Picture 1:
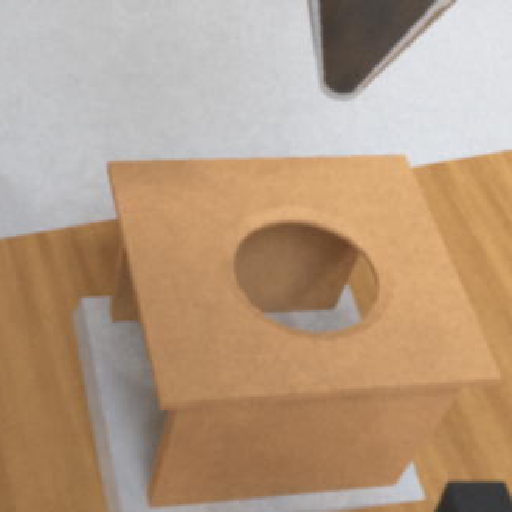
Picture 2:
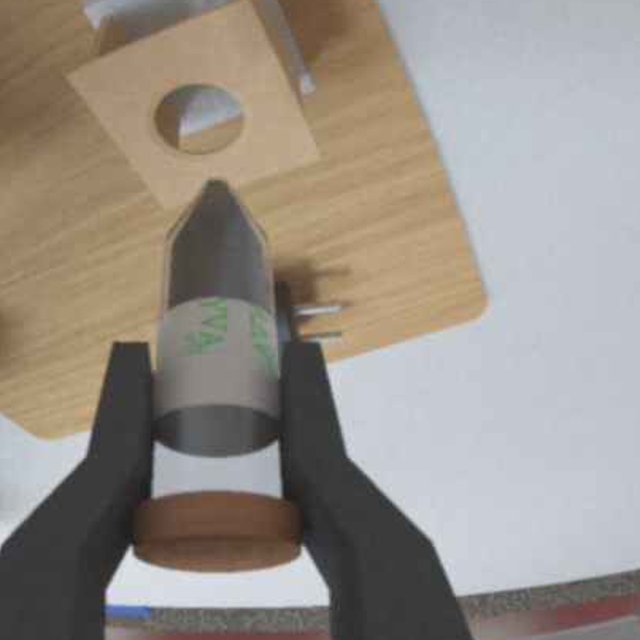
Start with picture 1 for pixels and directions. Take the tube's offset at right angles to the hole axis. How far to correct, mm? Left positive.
-5 mm
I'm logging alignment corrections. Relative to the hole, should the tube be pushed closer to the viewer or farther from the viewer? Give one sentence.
It should be pushed closer to the viewer.
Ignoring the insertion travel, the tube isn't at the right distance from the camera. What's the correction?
Bring it closer to the camera.
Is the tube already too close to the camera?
No
